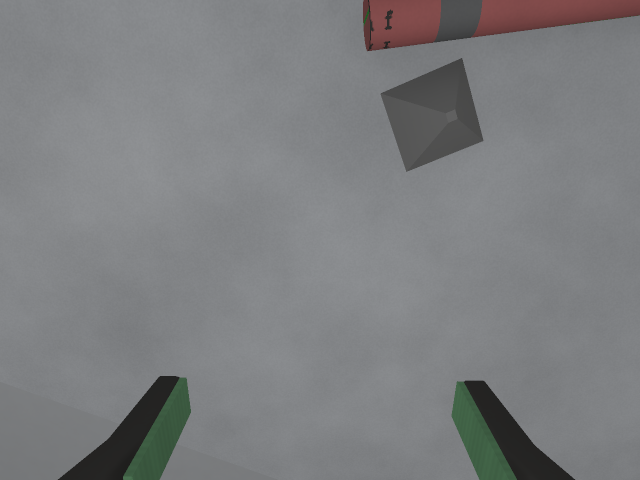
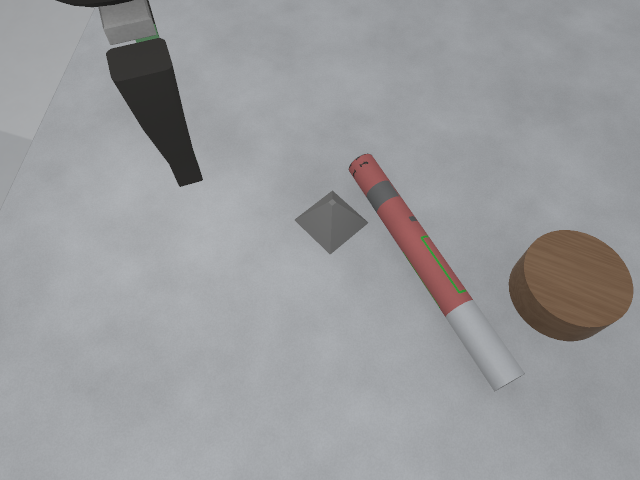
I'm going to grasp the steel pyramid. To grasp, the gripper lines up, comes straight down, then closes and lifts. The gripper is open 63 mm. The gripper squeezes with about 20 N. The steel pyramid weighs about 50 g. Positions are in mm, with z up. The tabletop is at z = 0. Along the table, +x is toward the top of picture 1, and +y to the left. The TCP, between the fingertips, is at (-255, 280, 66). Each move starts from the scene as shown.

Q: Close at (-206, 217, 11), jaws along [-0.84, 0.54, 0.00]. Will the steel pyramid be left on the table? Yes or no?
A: Yes

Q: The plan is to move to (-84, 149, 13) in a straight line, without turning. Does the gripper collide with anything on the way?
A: Yes
